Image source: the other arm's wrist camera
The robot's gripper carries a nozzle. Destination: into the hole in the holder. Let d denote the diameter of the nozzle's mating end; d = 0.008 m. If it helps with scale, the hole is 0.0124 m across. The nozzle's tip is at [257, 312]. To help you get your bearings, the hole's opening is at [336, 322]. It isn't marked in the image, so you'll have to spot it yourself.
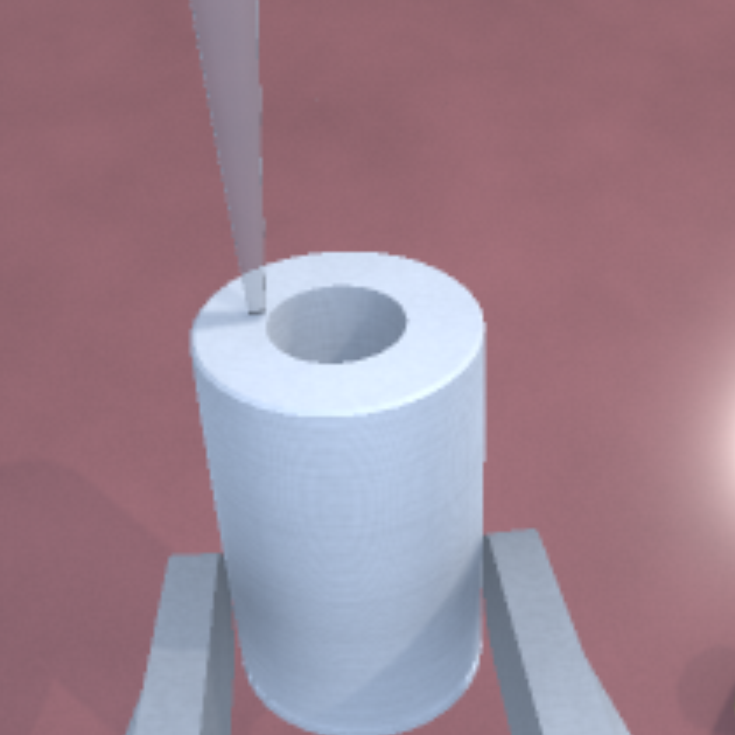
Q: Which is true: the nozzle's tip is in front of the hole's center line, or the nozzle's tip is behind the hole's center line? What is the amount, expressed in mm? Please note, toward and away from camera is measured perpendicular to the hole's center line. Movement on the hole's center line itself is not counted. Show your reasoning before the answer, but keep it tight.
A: Tip at [257, 312], hole at [336, 322]
Gap along the axis ≈ 0.4 mm
Pushed straight in, it lands at [257, 316]
Its miss has a component of 13.4 px away from the viewer
Scale that way ≈ 6.14 px/mm
Offset = 13.4 / 6.14 = 2.2 mm
=> 2.2 mm behind
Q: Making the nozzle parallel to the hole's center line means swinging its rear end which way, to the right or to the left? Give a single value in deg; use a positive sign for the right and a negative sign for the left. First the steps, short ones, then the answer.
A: Tip at [257, 312]
20 mm back along its center line: [233, 90]
If it were straight, that would be at [236, 107]
The difference has a component of 4.4 px to the left
At about 11.76 px/mm, that's 4.4 / 11.76 = 0.4 mm
Its rear end leans asin(0.4 / 20) = 1° that way, so its tip points to the right
=> 1
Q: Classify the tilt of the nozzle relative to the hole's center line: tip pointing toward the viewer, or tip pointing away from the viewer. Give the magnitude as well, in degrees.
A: 20 degrees toward
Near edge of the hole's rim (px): [342, 363]
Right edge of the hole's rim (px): [406, 316]
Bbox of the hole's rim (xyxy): [266, 285, 406, 363]
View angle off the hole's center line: 56 degrees
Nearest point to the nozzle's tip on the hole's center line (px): [336, 319]
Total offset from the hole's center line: 7.2 mm
